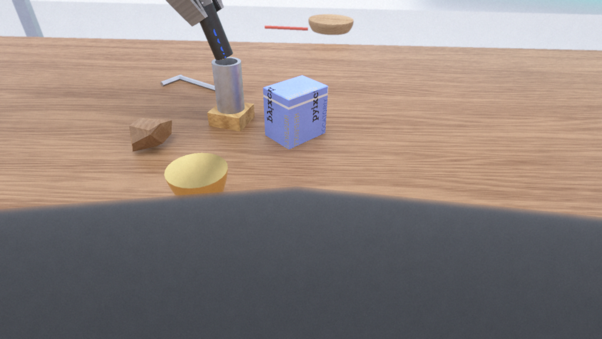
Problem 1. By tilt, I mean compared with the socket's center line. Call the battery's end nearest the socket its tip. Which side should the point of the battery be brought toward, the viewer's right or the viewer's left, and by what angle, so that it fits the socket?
The viewer's left, 17°

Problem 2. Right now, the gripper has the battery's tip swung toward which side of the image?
Right

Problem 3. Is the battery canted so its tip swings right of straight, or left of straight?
Right

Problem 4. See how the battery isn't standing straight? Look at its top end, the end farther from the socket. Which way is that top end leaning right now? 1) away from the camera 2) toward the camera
1

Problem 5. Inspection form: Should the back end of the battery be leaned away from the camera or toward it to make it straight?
The back end should be leaned 5° toward the camera.
